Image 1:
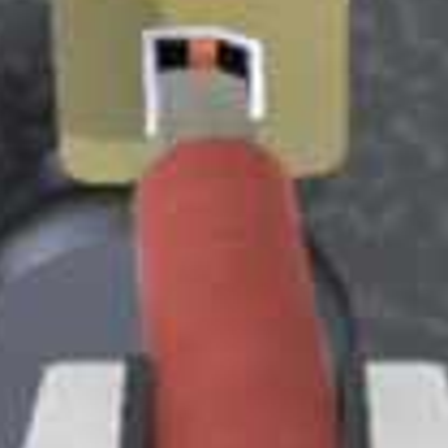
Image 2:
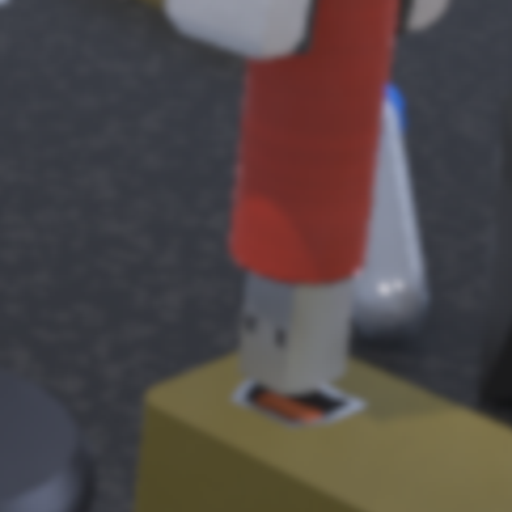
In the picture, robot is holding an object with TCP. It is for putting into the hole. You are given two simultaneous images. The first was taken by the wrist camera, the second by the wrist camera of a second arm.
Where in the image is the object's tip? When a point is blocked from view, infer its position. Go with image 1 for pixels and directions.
[200, 109]
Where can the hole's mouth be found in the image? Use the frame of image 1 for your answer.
[203, 80]
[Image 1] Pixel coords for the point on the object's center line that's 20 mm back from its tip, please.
[222, 265]
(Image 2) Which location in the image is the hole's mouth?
[292, 399]
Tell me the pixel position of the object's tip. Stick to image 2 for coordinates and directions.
[285, 373]
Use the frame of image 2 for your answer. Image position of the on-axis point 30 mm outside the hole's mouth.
[332, 98]
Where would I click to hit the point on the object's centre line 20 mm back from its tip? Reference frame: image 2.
[306, 178]
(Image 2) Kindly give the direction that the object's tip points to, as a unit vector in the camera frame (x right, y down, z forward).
[-0.05, 0.92, 0.39]
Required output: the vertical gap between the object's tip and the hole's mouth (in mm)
2.1
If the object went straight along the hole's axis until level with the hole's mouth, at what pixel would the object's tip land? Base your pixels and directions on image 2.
[282, 393]
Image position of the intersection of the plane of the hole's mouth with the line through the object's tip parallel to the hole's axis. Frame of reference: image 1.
[199, 95]
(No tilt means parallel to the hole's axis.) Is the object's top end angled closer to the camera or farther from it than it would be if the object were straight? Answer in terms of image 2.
It's angled closer to the camera.
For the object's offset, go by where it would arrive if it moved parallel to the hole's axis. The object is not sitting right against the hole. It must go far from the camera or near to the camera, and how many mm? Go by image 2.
Near to the camera, by 1.0 mm.
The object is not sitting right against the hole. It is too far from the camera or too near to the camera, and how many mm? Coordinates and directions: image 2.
Too far from the camera, by 1.0 mm.
